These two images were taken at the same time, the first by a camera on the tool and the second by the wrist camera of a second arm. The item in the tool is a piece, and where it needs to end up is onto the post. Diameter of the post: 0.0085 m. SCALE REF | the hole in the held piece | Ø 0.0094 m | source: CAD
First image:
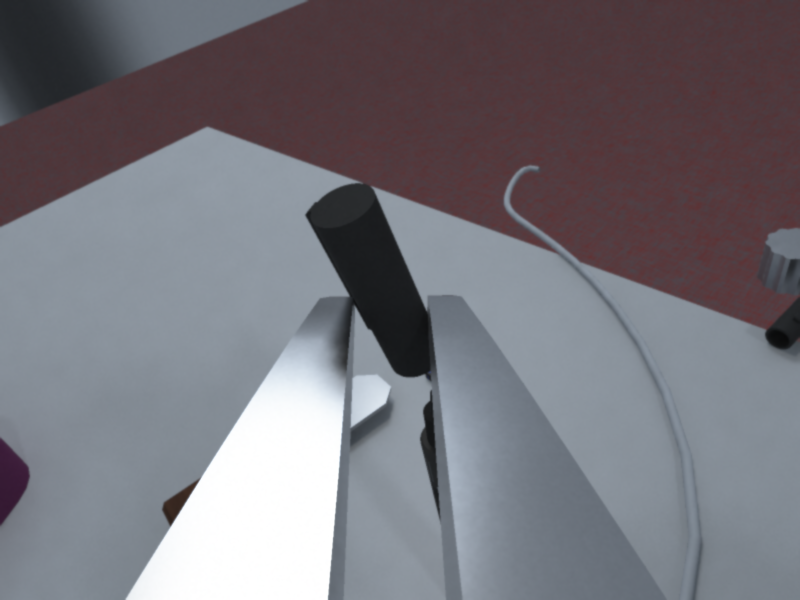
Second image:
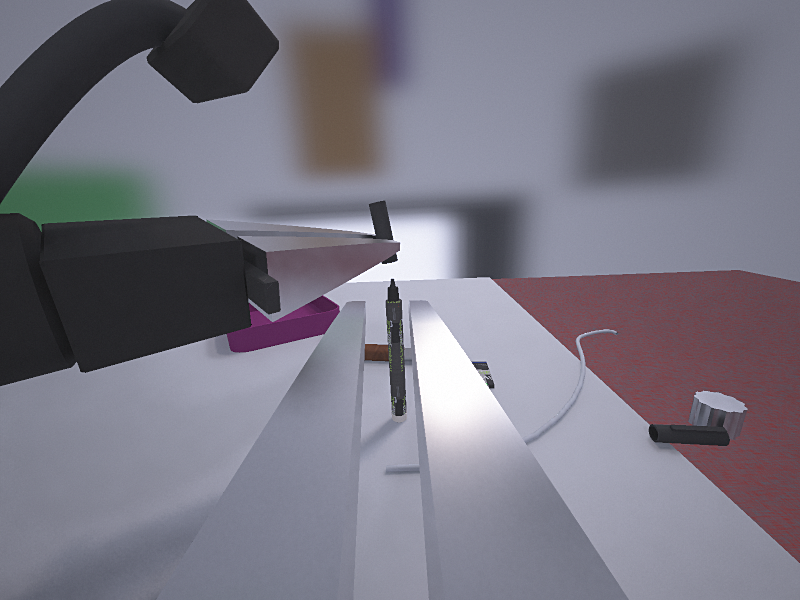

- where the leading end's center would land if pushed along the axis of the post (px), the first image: [424, 391]
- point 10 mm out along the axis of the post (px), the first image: [429, 361]
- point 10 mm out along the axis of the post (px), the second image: [391, 264]
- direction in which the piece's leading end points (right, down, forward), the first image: [0.32, 0.67, 0.67]
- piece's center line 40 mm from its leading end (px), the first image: [346, 212]

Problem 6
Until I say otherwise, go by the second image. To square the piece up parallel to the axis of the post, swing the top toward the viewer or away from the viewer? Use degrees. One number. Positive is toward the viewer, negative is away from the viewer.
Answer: 3
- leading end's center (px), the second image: [389, 262]
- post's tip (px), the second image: [392, 278]
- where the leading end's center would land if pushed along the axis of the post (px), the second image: [390, 278]

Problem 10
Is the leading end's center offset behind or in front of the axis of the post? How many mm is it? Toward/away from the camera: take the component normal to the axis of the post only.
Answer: behind, 2.3 mm

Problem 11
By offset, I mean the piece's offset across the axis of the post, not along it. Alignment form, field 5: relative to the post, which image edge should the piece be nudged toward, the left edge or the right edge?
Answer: Right edge
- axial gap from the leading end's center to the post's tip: 11.5 mm
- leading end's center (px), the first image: [416, 356]

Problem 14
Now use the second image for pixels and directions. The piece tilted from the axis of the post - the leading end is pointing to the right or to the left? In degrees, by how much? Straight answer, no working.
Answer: right, 9°

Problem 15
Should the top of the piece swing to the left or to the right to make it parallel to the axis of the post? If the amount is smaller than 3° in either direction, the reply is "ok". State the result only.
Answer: right
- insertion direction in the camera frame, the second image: [0.05, 0.96, 0.28]
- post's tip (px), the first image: [435, 392]
